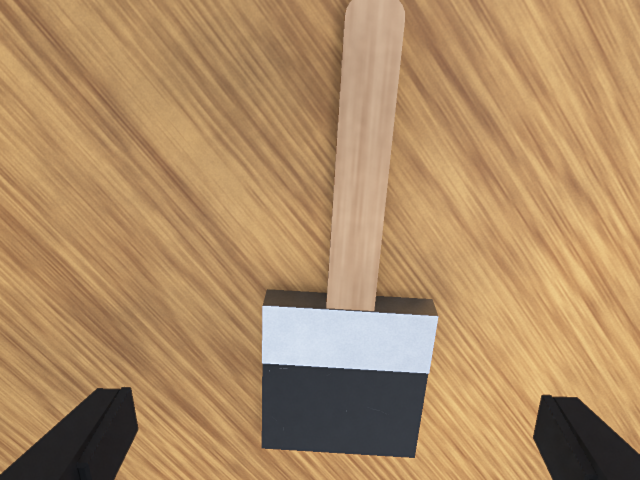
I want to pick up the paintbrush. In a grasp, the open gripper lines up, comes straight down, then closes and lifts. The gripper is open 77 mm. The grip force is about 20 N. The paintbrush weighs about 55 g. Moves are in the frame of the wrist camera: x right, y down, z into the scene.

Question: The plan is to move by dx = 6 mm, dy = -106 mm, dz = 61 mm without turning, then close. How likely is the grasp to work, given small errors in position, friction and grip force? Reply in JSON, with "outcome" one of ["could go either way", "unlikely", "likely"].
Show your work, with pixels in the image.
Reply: Open fingertips: [226, 4] and [473, 4]
Their height above the table: 4 mm
Way in: clear.
The fingers overlap it by 8 mm from their tips.
Width at the pads: 17 mm
Once gripped, the pads press on it head-on.
Weight: about 55 g
Center of mass: [348, 314], 110 mm horizontally from the middle of where it's gripped
The pads can hold that.
Answer: {"outcome": "likely"}

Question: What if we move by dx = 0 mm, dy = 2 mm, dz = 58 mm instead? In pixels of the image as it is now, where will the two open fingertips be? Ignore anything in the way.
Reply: [203, 352] and [455, 356]

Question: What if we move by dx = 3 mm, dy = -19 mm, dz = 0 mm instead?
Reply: [148, 307] and [549, 313]

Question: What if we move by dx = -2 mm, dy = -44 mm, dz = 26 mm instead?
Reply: [164, 193] and [481, 195]

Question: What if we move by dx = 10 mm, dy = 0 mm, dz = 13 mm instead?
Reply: [200, 388] and [556, 395]

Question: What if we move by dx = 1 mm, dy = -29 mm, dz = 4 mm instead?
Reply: [148, 257] and [532, 261]

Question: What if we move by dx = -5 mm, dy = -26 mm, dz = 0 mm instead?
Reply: [112, 273] and [511, 277]
